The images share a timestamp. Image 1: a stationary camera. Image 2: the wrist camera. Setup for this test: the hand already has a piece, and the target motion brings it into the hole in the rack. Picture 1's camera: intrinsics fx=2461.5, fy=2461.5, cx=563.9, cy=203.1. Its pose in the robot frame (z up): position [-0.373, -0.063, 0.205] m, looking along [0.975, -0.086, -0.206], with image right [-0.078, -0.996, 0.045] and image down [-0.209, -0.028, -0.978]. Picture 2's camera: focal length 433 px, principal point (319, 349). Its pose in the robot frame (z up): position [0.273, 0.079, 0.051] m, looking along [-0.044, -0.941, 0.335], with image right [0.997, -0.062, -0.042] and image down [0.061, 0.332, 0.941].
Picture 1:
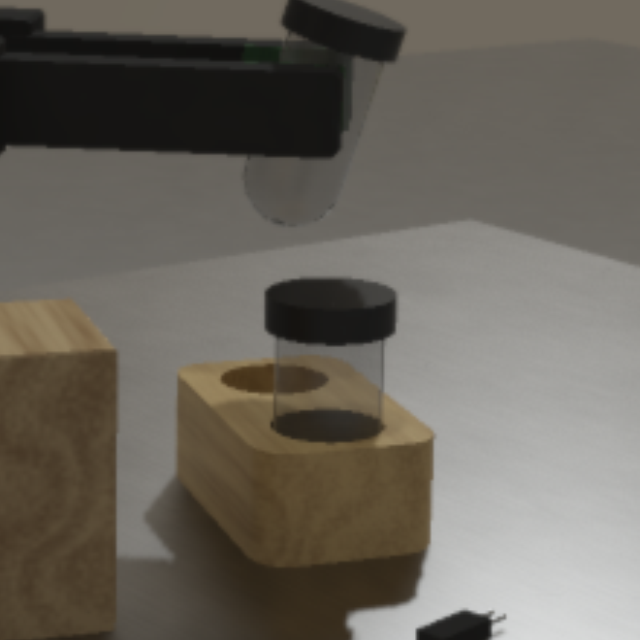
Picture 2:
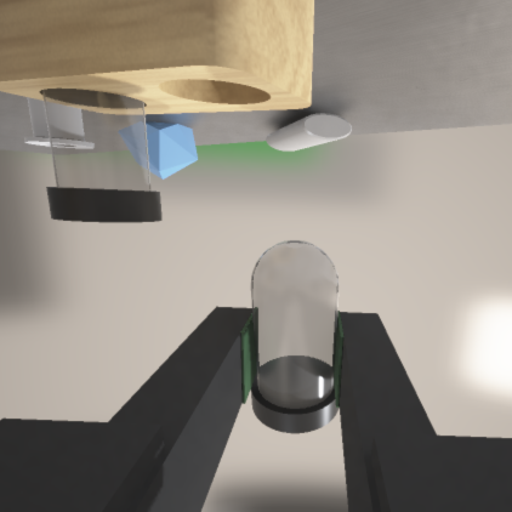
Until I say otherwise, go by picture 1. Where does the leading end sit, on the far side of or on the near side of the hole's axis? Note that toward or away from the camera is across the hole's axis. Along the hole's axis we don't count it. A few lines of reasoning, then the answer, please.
Picture 1: leading end at (278, 222), hole at (274, 378)
Picture 2: leading end at (294, 244), hole at (216, 93)
Let g be the gap along the axis, d the offset away from picture 1's camera, and s the offset to the right in picture 1
s ≈ 0.2 mm
In picture 1 it looks 40.7 mm out along the axis: 0.96 g + 0.28 d = 40.7
In picture 2 it looks 20.0 mm across the axis (right is positive): 0.95 d + 0.3 s = 20.0
Solving: g = 36.3 mm, d = 21.0 mm
Answer: Far side
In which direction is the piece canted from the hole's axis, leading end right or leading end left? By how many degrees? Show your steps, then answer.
Leading end at (278, 222)
50 mm back along its center line: (337, 43)
If it were straight, that would be at (282, 33)
The difference has a component of 55.6 px right
At about 3.9 px/mm, that's 55.6 / 3.9 = 14.3 mm
Its back end leans asin(14.3 / 50) = 17° that way, so its leading end points left
Answer: 17° left
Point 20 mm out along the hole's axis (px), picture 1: (276, 303)
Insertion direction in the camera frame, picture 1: [-0.04, 0.98, 0.21]
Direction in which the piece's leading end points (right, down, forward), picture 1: [-0.33, 0.93, 0.18]
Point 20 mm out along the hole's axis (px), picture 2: (219, 177)
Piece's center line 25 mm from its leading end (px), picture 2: (295, 320)
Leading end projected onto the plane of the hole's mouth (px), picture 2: (298, 95)
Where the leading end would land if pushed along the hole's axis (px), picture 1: (275, 356)
